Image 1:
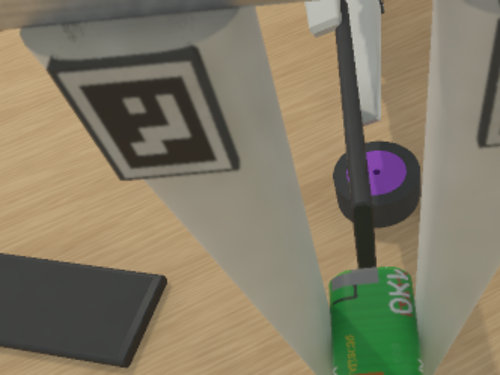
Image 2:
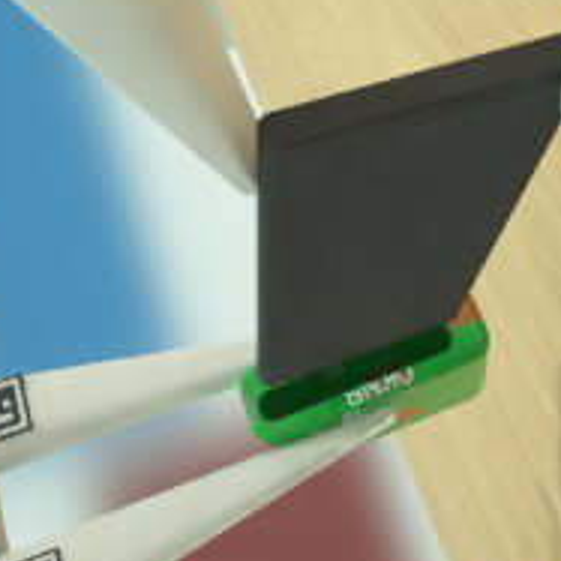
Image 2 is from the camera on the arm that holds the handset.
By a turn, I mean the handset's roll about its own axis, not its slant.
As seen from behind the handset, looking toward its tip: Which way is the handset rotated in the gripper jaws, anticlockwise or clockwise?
Anticlockwise
